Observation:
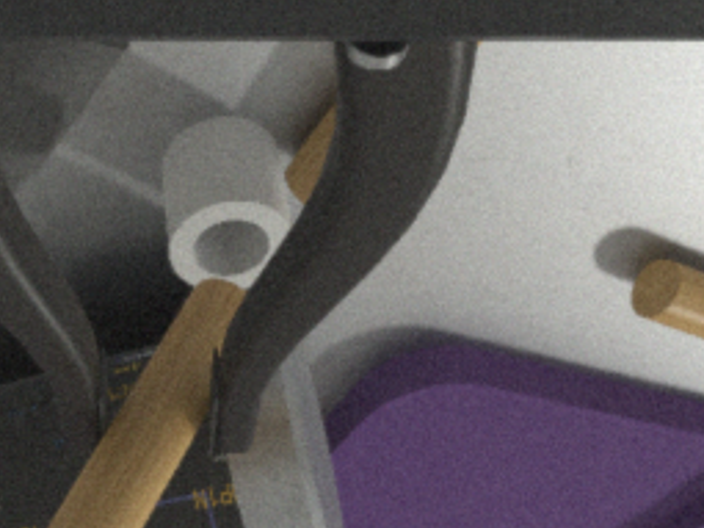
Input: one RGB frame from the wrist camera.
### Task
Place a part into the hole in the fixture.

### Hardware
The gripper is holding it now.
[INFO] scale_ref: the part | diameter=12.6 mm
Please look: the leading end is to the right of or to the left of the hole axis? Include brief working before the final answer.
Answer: Leading end at [226, 305], hole at [231, 248]
Gap along the axis ≈ 11.5 mm
Pushed straight in, it lands at [220, 256]
Its miss has a component of 11.8 px to the left
Scale that way ≈ 5.62 px/mm
Offset = 11.8 / 5.62 = 2.1 mm
Answer: left
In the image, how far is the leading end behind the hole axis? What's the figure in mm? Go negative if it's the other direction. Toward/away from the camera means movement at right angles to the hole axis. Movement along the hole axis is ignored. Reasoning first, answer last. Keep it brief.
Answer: Leading end at [226, 305], hole at [231, 248]
Gap along the axis ≈ 11.5 mm
Pushed straight in, it lands at [220, 256]
Its miss has a component of 6.3 px away from the viewer
Scale that way ≈ 3.98 px/mm
Offset = 6.3 / 3.98 = 1.6 mm
Answer: 1.6
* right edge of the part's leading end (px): [259, 313]
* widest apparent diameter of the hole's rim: 78 px
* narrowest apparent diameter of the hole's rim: 55 px
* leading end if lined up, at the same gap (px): [237, 298]
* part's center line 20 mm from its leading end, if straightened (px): [237, 398]
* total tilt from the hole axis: 29°
